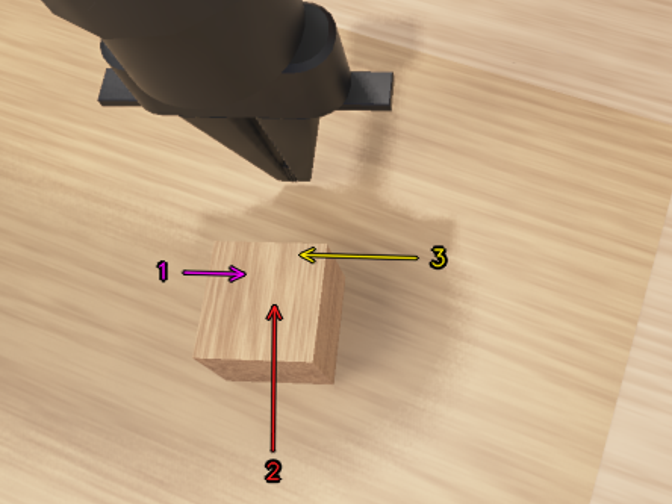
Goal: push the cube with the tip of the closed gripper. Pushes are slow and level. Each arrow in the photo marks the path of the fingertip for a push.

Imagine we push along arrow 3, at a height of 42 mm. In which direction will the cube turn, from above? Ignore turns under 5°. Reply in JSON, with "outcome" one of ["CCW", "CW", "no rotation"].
{"outcome": "CCW"}
